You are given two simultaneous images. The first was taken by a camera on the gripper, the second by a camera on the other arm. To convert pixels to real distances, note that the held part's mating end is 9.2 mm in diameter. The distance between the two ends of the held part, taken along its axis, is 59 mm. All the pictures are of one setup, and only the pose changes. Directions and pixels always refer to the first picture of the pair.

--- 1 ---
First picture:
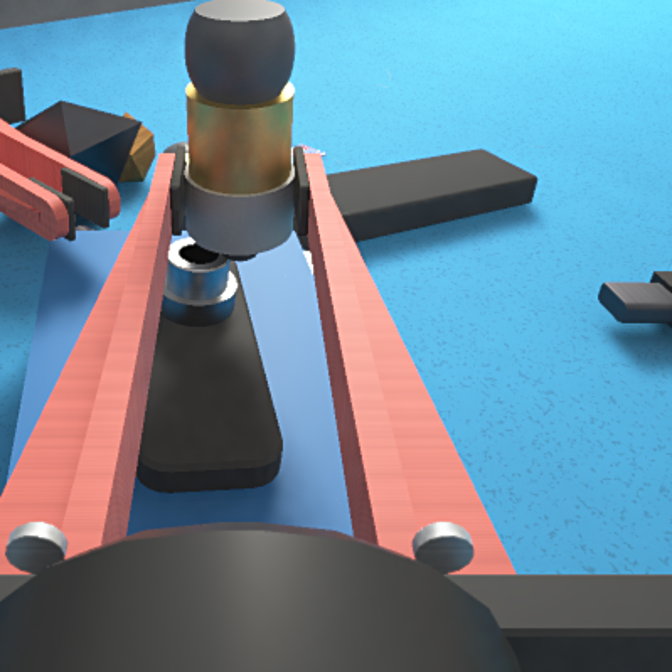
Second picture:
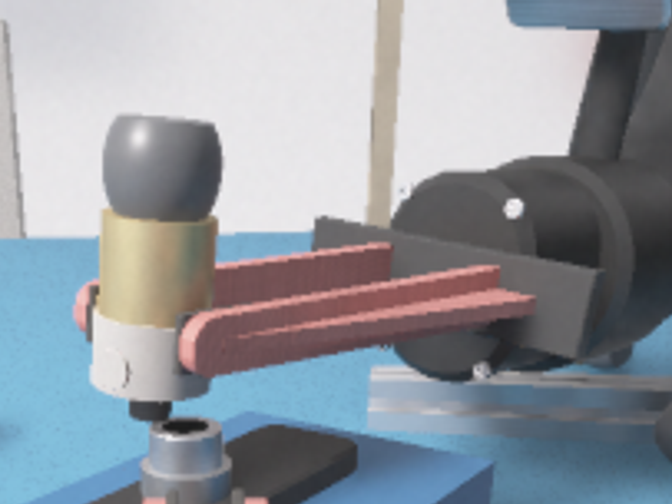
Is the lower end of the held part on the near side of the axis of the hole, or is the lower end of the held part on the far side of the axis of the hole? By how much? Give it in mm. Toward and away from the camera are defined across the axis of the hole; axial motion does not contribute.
far side, 1.4 mm
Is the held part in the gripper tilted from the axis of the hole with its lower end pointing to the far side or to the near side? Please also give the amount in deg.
far side, 3°
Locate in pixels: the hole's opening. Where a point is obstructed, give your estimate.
[198, 253]
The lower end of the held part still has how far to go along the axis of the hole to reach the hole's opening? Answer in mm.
0.5 mm

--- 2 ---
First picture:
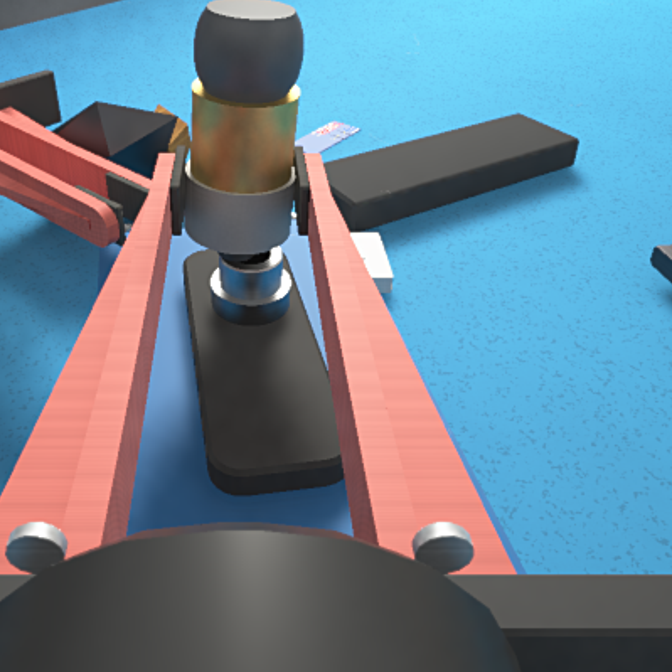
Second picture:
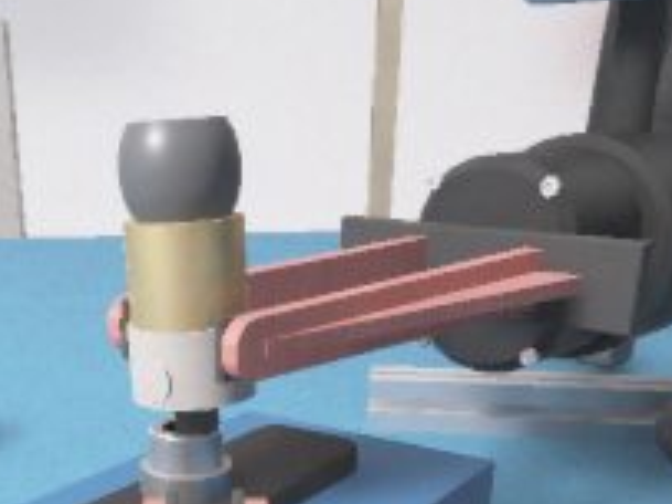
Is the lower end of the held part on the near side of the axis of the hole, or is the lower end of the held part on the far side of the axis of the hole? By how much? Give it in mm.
0.0 mm
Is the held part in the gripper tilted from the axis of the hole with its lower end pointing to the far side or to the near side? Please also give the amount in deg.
near side, 1°
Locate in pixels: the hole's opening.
[251, 253]
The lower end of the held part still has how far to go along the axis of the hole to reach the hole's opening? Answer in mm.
0.4 mm

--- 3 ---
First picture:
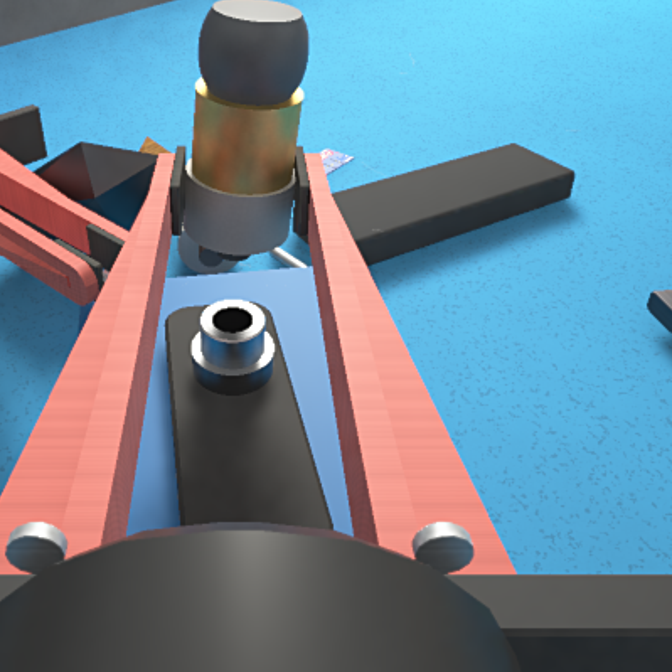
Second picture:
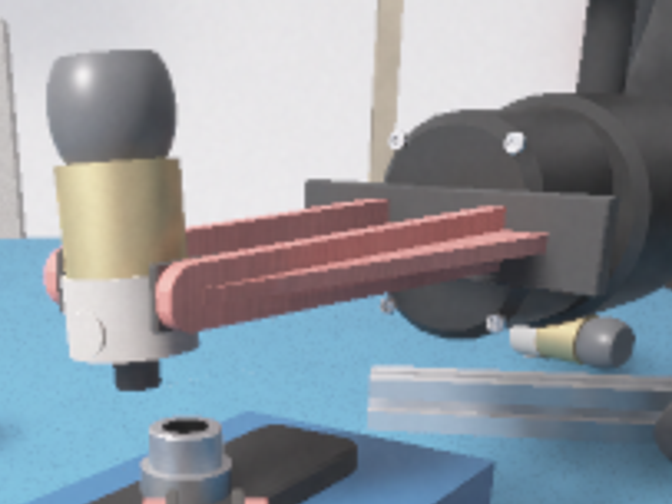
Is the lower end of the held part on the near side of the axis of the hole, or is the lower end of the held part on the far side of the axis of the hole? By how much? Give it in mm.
far side, 12.2 mm
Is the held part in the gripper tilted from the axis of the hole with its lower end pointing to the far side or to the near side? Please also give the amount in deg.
0°
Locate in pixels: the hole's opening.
[232, 319]
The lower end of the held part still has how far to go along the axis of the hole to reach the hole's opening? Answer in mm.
11.0 mm

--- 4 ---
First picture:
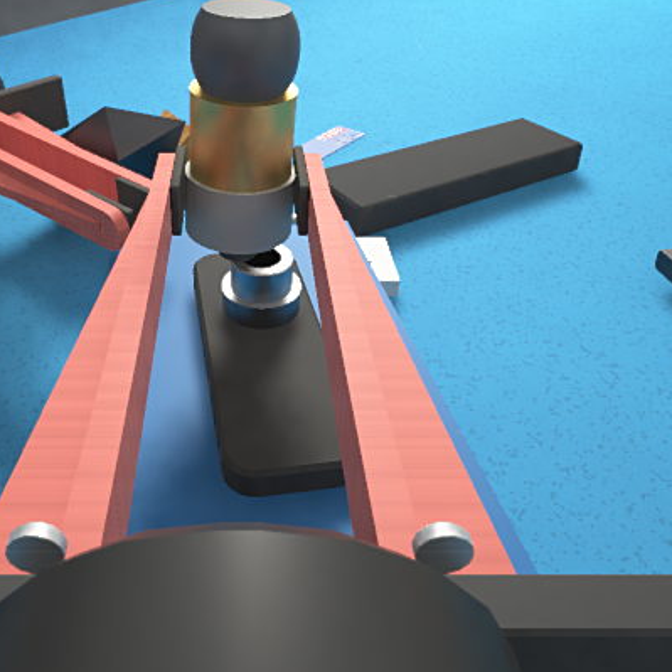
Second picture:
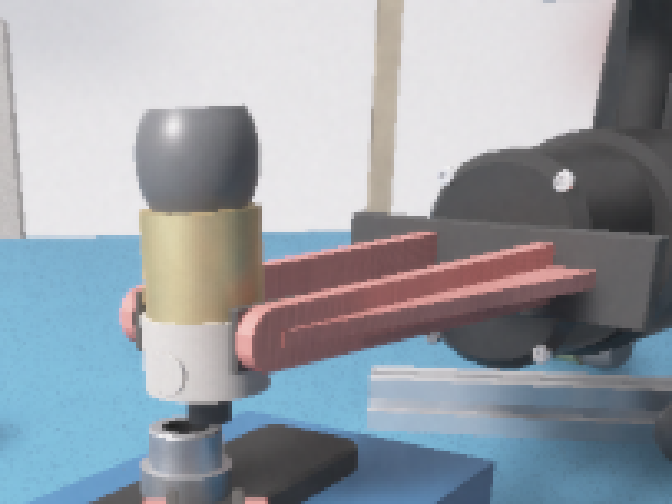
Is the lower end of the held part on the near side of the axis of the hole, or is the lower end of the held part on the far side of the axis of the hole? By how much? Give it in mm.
near side, 1.4 mm
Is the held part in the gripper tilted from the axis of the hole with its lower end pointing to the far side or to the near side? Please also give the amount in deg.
near side, 1°
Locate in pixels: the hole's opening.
[261, 256]
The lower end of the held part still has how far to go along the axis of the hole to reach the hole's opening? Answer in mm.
2.3 mm
